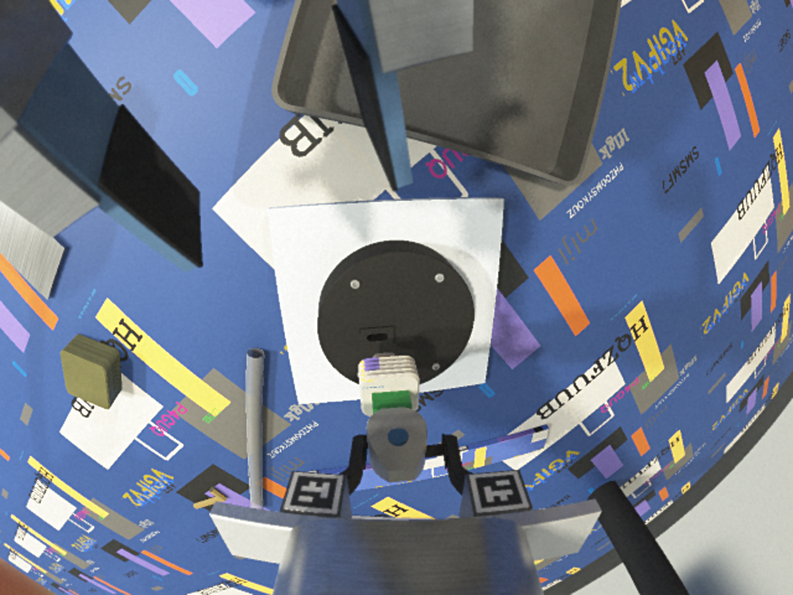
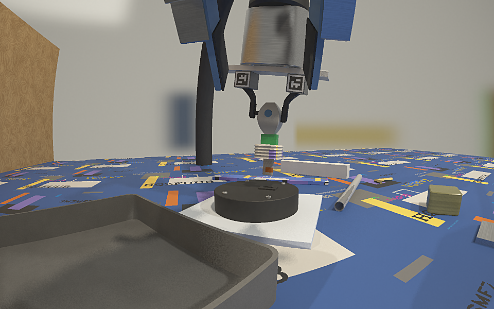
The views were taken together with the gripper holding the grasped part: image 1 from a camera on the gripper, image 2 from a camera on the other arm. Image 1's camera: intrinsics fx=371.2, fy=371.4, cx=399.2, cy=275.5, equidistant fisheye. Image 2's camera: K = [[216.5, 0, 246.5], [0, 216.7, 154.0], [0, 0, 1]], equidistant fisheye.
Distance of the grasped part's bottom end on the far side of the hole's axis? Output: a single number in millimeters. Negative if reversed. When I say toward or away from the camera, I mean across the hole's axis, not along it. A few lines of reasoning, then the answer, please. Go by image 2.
Image 2: leading end at [267, 174], hole at [268, 187]
Image 1: leading end at [384, 356], hole at [377, 337]
Let g be the gap along the axis, d the offset away from image 2's camera, and s the offset to the right in image 2
s ≈ -0.5 mm
In image 2 it looks 12.2 mm out along the axis: 0.97 g + 0.24 d = 12.2
In image 1 it looks 9.7 mm out along the axis: 0.53 g + 0.84 d + 0.13 s = 9.7
Solving: g = 11.5 mm, d = 4.4 mm
Final answer: +4.4
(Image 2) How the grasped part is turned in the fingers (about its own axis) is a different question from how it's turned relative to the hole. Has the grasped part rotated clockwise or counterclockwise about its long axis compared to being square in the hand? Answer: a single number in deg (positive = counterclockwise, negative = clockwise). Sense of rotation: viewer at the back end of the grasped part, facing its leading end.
0
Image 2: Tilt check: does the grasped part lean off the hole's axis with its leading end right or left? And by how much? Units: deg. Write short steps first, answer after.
Leading end at [267, 174]
50 mm back along its center line: [270, 124]
If it were straight, that would be at [267, 124]
The difference has a component of 3.1 px right
At about 1.02 px/mm, that's 3.1 / 1.02 = 3.0 mm
Its back end leans asin(3.0 / 50) = 3° that way, so its leading end points left
Final answer: 3 degrees left
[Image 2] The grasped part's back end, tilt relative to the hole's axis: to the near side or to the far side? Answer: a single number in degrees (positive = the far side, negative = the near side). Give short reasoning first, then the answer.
If it were straight, the grasped part would be seen about 80° from end-on
It's seen about 81° from end-on
Its back end leans 81 - 80 = 1° to the far side, so its leading end points to the near side
Final answer: +1
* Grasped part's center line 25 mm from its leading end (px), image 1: [389, 390]
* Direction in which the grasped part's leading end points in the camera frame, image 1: [-0.12, -0.42, 0.90]
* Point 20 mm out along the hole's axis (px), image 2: [268, 166]
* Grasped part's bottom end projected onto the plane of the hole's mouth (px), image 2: [267, 186]
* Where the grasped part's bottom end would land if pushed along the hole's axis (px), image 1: [381, 343]
